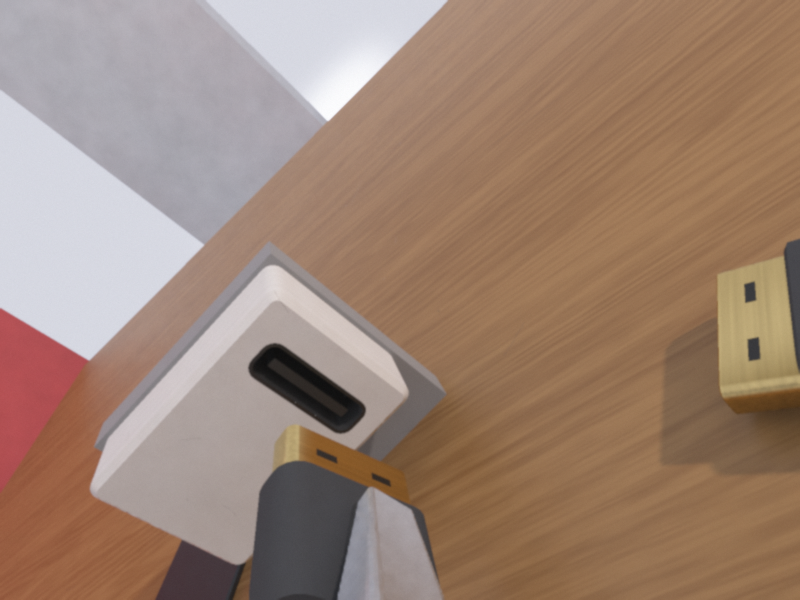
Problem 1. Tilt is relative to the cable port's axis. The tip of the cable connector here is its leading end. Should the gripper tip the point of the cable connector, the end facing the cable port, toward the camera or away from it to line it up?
Away from it

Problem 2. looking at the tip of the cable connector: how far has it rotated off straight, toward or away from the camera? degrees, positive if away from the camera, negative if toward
-4°

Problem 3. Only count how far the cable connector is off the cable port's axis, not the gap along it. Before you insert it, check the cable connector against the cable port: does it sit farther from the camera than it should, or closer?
Farther

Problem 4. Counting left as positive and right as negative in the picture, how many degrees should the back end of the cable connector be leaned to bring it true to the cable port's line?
-7°

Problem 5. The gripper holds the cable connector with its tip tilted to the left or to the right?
The tip is tilted to the right.

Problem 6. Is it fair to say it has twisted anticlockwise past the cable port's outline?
Yes

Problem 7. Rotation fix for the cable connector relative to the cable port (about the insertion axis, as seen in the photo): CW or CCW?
CW

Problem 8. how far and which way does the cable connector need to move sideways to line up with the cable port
3.4 mm left
